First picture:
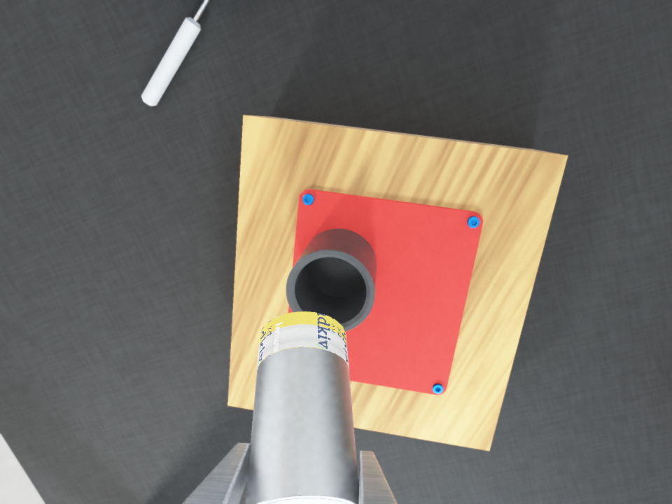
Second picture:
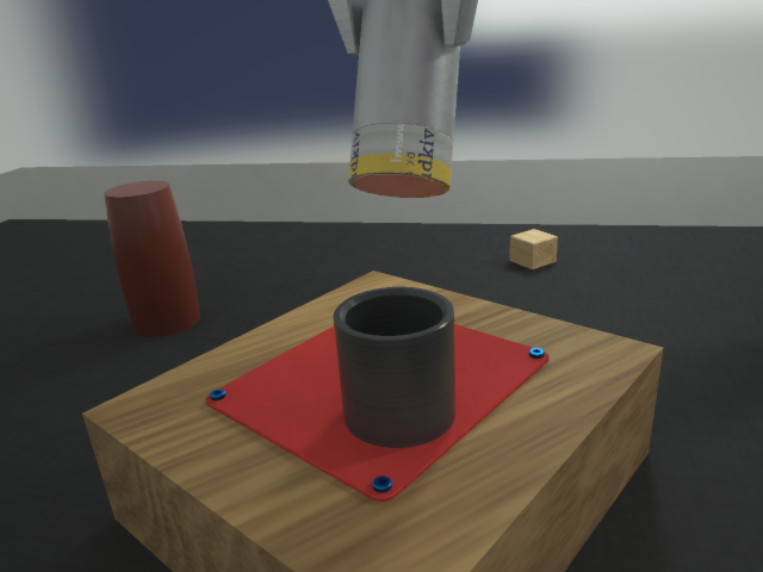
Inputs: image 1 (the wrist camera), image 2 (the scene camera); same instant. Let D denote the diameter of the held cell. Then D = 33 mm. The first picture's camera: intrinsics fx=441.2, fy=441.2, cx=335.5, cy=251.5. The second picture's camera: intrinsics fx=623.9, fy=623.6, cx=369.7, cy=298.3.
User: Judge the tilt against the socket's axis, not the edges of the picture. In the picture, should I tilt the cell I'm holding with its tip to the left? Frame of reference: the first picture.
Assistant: No
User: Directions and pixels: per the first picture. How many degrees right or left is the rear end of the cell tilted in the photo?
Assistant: 17° right.
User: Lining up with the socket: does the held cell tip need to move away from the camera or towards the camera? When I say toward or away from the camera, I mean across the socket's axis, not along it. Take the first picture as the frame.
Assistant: Towards
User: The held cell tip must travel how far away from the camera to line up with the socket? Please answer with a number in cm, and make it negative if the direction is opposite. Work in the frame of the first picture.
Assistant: -0.22
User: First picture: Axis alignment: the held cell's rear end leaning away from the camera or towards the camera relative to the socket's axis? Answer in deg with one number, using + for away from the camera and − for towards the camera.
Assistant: 24
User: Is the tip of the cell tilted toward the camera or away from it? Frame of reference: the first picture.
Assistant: toward
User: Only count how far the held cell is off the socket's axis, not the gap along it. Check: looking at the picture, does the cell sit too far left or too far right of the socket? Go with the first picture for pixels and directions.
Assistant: Too far left
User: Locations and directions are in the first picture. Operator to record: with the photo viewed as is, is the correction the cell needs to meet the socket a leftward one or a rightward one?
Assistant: Rightward
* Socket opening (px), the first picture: (329, 293)
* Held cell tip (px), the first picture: (303, 337)
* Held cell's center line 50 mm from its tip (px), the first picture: (303, 475)
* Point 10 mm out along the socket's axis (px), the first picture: (327, 301)
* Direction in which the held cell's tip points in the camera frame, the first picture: [-0.05, -0.69, 0.72]
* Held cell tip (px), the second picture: (398, 186)
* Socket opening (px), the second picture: (393, 310)
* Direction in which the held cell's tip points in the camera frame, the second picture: [-0.08, 1.00, -0.06]
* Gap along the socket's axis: 4.53 cm
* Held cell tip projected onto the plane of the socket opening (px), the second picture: (405, 312)
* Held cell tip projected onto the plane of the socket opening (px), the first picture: (320, 294)
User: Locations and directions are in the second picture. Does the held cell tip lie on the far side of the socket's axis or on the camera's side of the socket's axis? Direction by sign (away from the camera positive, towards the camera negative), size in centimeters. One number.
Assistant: -0.20
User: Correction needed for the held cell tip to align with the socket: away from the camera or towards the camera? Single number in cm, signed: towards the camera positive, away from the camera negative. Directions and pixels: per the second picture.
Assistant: -0.20
